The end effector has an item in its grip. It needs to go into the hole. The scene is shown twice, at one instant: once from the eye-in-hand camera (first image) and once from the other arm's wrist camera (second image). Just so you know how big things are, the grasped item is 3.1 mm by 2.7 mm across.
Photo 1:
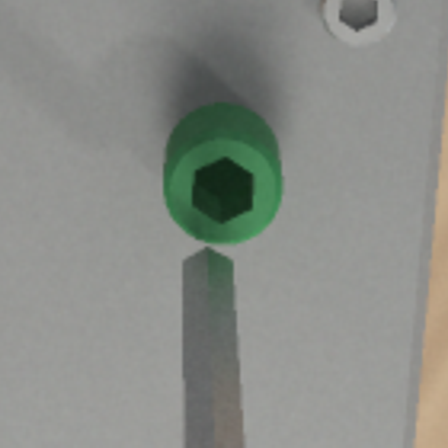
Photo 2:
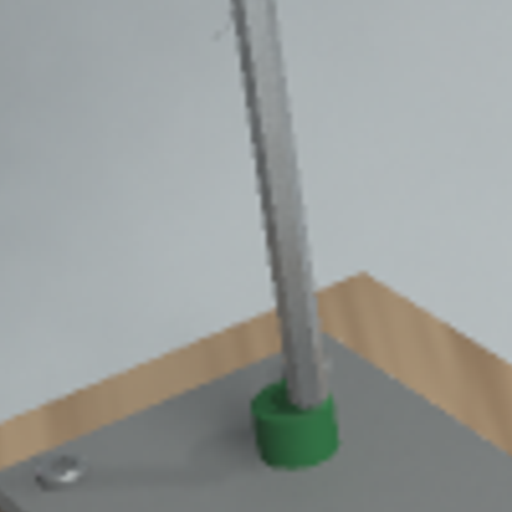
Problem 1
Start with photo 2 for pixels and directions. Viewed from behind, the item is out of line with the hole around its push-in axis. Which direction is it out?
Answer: Counterclockwise

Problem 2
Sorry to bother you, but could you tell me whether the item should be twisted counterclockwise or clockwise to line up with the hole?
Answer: Clockwise

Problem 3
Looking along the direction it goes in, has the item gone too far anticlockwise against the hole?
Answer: Yes

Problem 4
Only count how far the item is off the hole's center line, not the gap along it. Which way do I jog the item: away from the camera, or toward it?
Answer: away

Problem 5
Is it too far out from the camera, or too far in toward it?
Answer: Too far in toward the camera, 3.8 mm.

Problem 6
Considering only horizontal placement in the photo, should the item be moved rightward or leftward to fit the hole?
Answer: It should be moved leftward.

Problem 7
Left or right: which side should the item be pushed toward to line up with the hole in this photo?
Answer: left
